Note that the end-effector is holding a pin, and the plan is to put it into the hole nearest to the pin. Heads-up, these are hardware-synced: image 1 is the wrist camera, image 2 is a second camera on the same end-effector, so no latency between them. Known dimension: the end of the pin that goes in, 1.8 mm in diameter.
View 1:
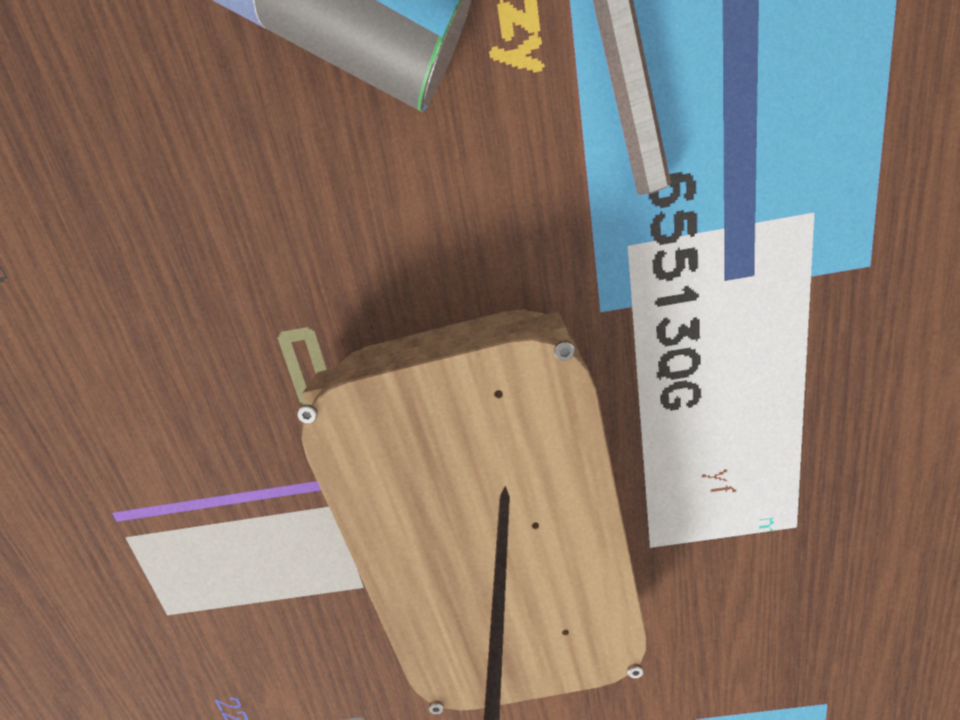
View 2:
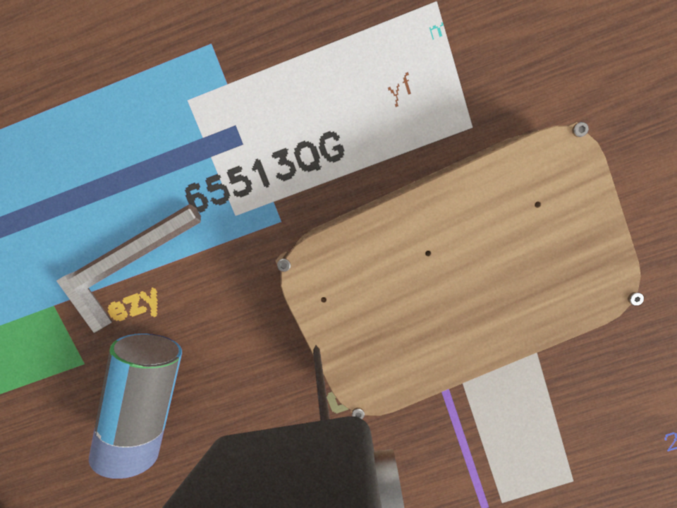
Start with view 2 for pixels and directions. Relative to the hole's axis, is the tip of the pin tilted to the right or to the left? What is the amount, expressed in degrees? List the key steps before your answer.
Tip at [315, 345]
20 mm back along its center line: [321, 391]
If it were straight, that would be at [310, 386]
The difference has a component of 12.1 px to the right
At about 4.82 px/mm, that's 12.1 / 4.82 = 2.5 mm
Its back end leans asin(2.5 / 20) = 7° that way, so its tip points to the left
So: 7° left

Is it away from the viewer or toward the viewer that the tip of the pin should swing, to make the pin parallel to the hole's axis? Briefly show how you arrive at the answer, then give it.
Tip at [315, 345]
20 mm back along its center line: [321, 391]
If it were straight, that would be at [310, 386]
The difference has a component of 4.1 px away from the viewer
At about 4.42 px/mm, that's 4.1 / 4.42 = 0.9 mm
Its back end leans asin(0.9 / 20) = 3° that way, so its tip points toward the viewer
So: away

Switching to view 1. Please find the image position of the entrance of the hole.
[498, 394]

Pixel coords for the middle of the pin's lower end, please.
[505, 486]

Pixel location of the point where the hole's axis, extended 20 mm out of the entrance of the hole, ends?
[501, 436]

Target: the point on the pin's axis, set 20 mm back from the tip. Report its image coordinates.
[499, 582]

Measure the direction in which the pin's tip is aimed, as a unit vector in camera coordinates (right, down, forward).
[0.08, -0.47, 0.88]

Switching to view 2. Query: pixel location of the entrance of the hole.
[323, 299]

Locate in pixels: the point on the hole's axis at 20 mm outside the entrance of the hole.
[320, 319]

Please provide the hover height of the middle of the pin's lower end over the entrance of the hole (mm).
37.9

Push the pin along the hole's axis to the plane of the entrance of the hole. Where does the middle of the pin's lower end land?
[322, 300]

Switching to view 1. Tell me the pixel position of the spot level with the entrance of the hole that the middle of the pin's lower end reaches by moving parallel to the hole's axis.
[498, 392]
